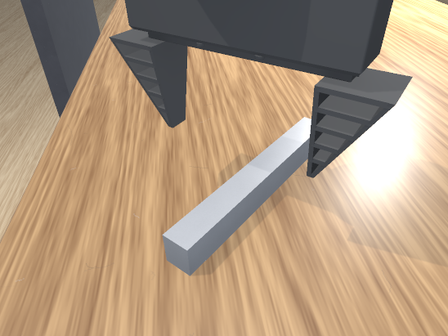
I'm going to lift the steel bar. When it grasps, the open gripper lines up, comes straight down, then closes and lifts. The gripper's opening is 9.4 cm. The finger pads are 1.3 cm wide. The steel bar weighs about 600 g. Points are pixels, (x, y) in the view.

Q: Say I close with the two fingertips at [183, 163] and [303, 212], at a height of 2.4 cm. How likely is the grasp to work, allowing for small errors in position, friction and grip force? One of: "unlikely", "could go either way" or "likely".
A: could go either way
